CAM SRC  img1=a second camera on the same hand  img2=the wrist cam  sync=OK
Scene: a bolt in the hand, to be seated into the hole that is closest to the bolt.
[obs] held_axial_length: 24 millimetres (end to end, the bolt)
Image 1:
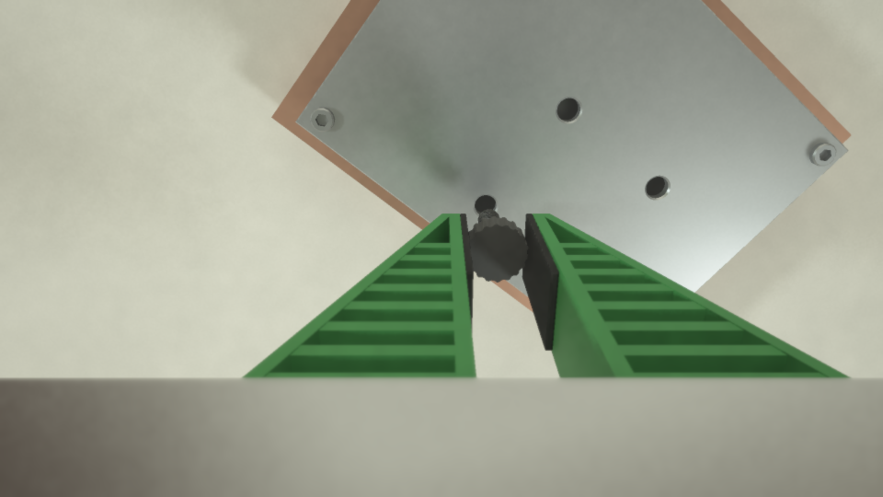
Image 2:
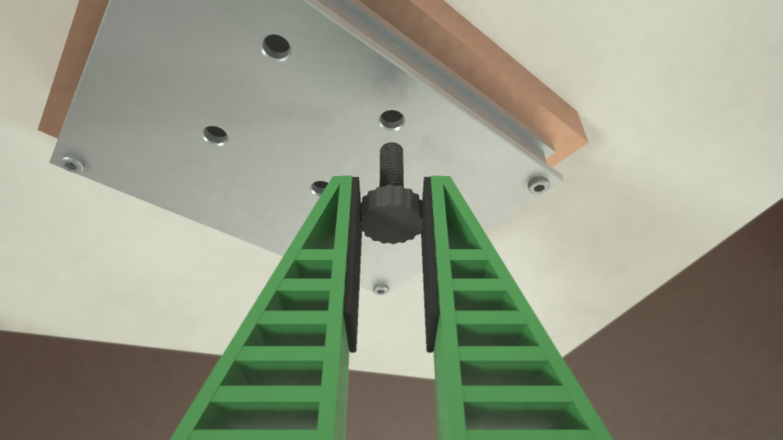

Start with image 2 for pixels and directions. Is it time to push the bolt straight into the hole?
Yes. It's lined up and straight, so guide it straight in.
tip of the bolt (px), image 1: (488, 219)
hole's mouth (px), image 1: (485, 206)
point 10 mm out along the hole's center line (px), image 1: (488, 217)
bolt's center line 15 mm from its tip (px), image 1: (493, 239)
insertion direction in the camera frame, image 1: [0.00, -0.38, 0.93]
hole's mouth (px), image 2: (391, 120)
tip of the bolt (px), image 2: (391, 150)
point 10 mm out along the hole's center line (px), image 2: (391, 146)
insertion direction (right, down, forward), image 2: [0.00, -0.78, 0.63]
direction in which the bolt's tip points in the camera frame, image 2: [0.00, -0.78, 0.63]
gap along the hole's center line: 11.4 mm
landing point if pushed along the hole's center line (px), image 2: (391, 120)
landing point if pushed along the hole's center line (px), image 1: (485, 206)
